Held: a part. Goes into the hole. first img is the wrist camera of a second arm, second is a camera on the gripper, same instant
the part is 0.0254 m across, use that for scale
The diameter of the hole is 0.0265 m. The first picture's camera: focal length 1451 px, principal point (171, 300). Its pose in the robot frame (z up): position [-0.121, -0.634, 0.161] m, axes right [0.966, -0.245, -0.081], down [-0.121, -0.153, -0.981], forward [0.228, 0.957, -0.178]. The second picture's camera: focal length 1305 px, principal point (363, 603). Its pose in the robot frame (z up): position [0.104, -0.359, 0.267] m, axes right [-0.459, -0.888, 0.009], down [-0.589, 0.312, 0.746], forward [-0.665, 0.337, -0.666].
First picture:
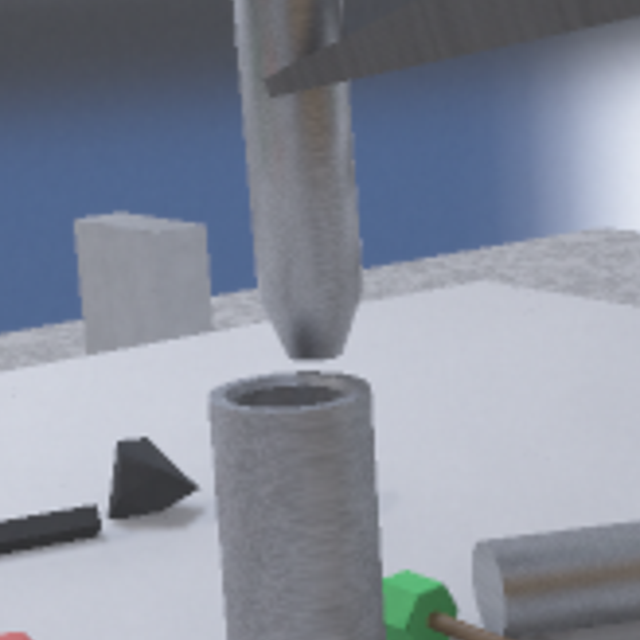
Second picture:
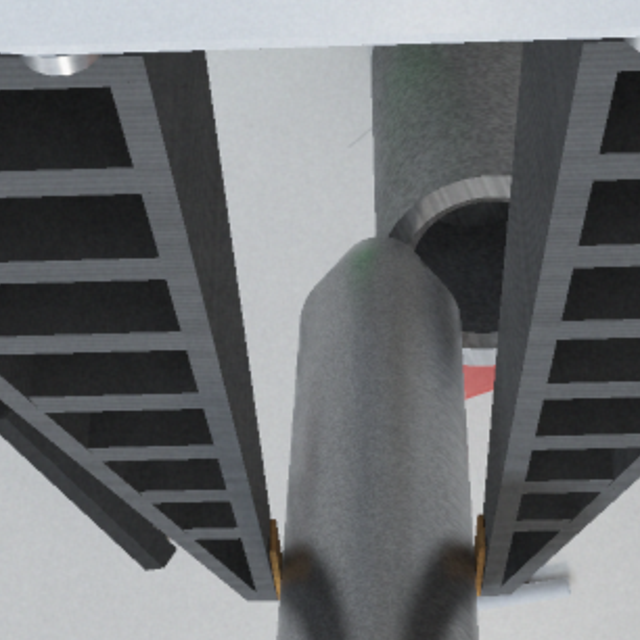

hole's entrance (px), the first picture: (289, 391)
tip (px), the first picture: (315, 355)
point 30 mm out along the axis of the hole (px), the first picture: (280, 263)
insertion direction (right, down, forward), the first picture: [0.08, 0.98, 0.18]
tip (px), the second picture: (380, 270)
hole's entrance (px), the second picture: (488, 276)
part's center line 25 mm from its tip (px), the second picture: (379, 366)
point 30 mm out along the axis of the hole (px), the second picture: (502, 388)
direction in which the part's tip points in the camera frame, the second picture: [0.01, -0.76, 0.65]
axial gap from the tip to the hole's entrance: 4.0 mm
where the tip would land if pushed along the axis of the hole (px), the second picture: (380, 256)
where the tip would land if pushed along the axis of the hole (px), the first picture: (316, 371)
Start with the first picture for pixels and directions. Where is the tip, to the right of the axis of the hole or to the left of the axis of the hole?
right
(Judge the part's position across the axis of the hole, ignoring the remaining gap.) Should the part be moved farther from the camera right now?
No
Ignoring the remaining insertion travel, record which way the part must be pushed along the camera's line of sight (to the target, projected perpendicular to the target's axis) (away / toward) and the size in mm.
Toward, 17.5 mm
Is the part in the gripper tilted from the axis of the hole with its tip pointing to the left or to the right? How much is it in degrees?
0.7 degrees right
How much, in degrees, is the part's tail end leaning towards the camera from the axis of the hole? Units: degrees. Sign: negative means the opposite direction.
-1.4
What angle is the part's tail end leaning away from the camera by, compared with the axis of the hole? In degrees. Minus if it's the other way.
+1.4
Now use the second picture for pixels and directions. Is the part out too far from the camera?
No
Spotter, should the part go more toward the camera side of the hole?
No
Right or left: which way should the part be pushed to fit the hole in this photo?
It should be pushed to the right.
